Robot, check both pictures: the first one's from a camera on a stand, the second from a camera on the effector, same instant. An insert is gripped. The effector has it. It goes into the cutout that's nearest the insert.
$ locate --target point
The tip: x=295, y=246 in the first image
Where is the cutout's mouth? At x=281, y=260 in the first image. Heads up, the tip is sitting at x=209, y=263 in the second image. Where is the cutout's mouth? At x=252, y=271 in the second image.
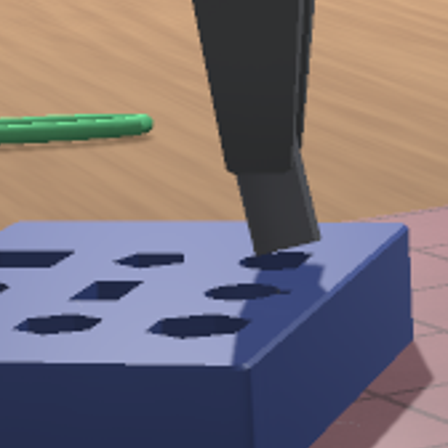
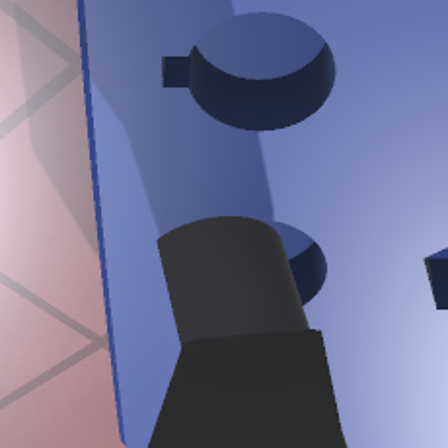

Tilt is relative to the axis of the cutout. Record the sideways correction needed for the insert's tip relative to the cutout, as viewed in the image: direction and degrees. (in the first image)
Left, 11°
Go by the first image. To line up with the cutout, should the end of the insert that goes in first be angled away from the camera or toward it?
away
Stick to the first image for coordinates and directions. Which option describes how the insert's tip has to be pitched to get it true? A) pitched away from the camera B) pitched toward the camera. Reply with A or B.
A
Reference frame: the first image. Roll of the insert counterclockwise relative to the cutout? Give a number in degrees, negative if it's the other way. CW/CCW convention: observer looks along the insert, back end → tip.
10
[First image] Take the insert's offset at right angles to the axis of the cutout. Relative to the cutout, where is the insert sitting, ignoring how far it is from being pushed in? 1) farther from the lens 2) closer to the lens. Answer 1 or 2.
2
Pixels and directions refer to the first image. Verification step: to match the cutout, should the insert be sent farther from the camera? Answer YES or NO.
YES
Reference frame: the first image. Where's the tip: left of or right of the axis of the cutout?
right
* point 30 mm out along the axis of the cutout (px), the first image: x=273, y=105
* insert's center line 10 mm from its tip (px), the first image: x=283, y=195
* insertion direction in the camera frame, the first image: [0.05, 0.98, 0.19]
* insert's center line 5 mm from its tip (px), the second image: x=220, y=303
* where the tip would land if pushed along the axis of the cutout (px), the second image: x=210, y=235
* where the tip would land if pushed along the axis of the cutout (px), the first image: x=296, y=267
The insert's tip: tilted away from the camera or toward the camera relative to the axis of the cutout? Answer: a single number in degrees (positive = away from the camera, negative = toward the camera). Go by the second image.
-8
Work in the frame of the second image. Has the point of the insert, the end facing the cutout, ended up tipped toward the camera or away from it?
Toward the camera
